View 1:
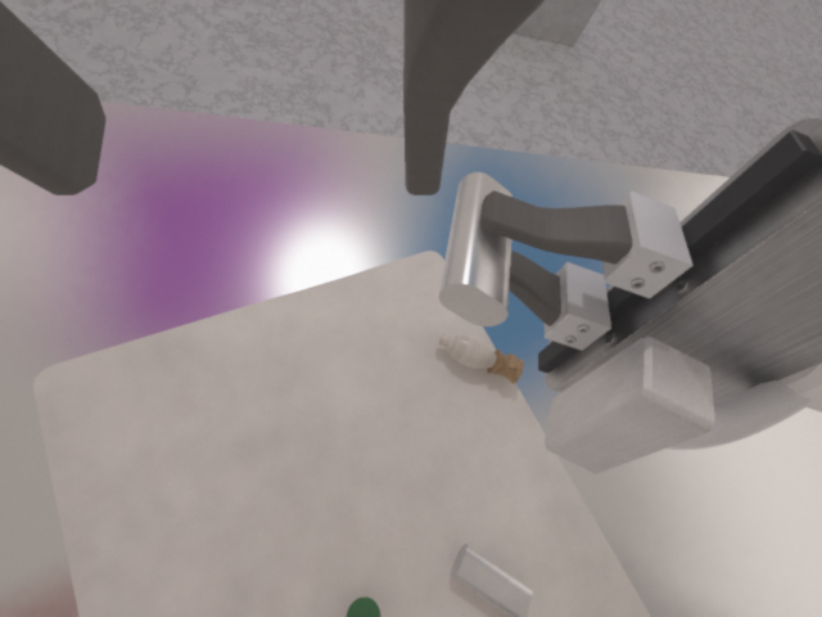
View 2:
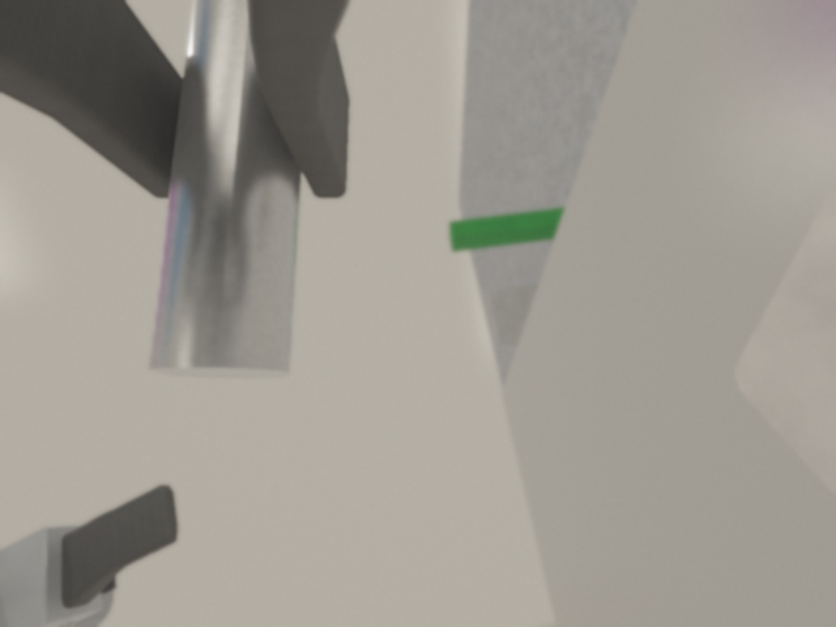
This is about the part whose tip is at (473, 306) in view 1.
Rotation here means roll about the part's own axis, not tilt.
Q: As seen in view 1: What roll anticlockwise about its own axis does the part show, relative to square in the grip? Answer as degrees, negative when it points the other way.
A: -19
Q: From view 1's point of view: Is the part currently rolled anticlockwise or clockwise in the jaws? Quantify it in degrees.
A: Clockwise, 19°
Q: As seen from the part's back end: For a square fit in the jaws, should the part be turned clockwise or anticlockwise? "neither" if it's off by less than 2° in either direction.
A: Clockwise
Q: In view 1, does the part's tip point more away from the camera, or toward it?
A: Toward
